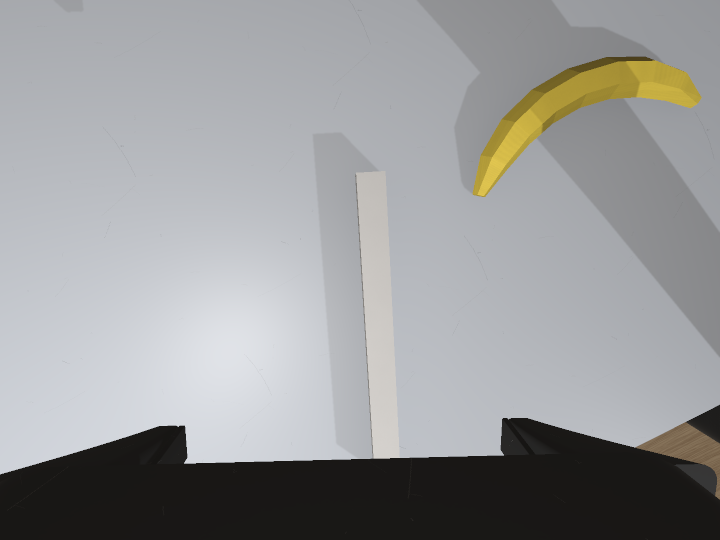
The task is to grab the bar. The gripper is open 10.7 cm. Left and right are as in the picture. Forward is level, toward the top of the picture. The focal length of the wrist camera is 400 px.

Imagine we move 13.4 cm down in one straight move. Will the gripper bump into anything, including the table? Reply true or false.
false

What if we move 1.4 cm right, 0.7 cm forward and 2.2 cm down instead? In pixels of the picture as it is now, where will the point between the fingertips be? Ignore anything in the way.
(381, 389)

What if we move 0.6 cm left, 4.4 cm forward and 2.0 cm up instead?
(322, 328)

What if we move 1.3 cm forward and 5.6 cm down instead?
(345, 344)

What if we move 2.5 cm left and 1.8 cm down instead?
(281, 411)

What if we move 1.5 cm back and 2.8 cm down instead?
(346, 433)

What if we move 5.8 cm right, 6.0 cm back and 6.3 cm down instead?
(457, 473)

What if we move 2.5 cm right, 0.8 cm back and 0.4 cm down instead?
(415, 449)

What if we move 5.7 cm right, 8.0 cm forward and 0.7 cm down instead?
(516, 198)
